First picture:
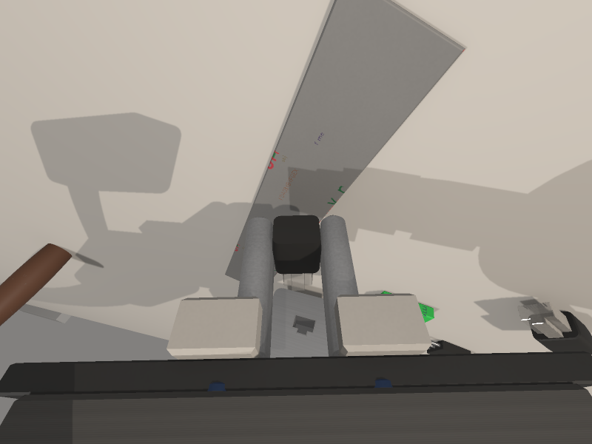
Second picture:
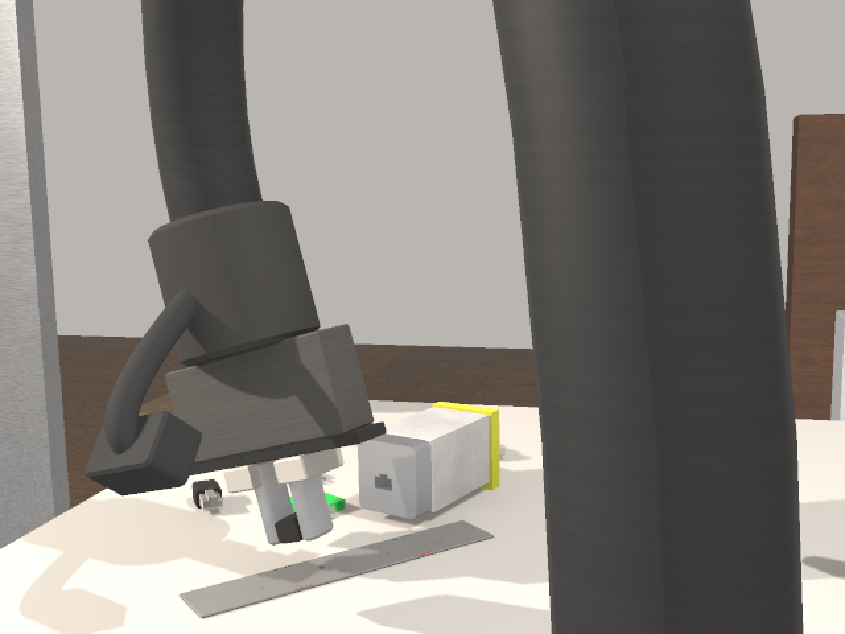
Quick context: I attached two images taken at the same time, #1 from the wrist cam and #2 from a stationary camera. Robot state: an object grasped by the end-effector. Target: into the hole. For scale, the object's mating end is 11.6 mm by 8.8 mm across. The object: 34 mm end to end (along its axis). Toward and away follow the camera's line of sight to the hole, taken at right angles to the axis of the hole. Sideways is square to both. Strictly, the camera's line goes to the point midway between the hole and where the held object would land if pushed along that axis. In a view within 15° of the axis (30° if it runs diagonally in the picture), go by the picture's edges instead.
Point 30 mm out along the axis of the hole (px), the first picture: [304, 303]
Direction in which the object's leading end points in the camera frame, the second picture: [0.55, -0.13, 0.83]
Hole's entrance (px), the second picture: [383, 483]
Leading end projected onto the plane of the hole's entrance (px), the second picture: [387, 483]
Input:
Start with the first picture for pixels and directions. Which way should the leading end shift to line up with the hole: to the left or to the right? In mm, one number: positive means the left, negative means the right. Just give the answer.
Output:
-3.1
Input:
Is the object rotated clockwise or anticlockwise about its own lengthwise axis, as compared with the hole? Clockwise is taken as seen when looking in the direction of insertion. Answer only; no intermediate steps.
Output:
Anticlockwise
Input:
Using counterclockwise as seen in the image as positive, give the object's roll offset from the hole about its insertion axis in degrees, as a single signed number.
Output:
17
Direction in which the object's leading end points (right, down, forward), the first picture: [0.02, 0.65, 0.76]
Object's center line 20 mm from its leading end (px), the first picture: [297, 252]
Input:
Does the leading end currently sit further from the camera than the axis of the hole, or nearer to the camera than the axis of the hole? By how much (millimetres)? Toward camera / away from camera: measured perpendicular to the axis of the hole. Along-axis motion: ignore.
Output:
0.4 mm further
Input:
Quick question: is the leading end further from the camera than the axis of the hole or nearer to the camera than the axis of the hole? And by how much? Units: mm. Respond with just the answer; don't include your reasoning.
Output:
0.4 mm further
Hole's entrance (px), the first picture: [304, 323]
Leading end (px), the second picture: [328, 512]
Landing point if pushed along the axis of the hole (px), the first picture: [298, 323]
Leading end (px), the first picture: [297, 278]
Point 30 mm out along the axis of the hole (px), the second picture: [352, 498]
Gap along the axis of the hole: 54.9 mm
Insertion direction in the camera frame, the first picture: [0.02, 0.65, 0.76]
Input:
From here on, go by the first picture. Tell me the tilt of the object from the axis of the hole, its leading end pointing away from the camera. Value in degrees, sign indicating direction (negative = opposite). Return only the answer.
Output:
0
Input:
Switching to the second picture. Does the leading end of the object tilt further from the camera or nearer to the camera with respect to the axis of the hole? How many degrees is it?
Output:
0°
